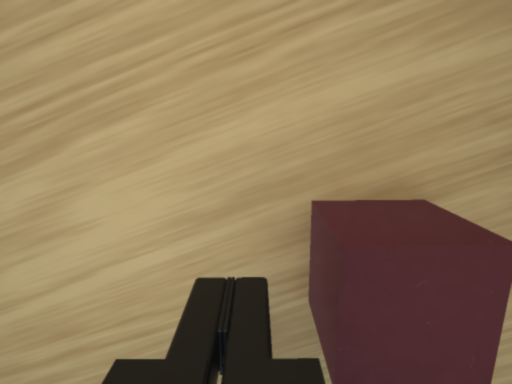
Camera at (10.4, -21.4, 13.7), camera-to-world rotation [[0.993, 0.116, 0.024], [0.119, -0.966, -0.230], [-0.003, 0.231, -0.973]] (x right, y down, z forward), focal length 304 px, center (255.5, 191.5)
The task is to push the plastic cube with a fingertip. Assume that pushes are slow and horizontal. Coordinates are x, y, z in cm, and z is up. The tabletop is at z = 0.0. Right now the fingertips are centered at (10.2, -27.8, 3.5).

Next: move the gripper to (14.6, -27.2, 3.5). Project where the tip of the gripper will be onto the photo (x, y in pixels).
(348, 292)

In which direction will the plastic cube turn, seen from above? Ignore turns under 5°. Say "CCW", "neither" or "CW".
neither

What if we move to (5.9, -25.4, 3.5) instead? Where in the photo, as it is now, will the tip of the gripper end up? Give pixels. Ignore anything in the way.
(117, 221)

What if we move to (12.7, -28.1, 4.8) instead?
(299, 330)
